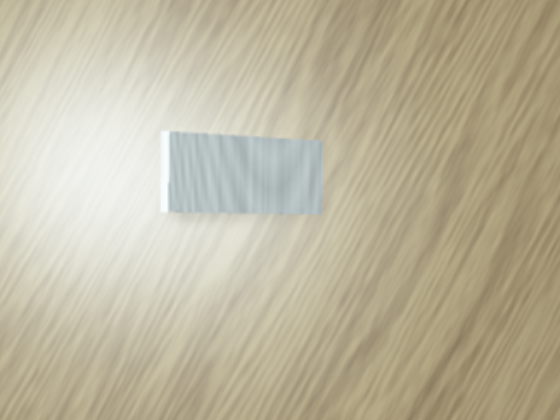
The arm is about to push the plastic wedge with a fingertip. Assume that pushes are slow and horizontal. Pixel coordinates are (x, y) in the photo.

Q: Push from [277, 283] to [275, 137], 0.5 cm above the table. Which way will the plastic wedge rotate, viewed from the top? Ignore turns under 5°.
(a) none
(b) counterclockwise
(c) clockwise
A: b
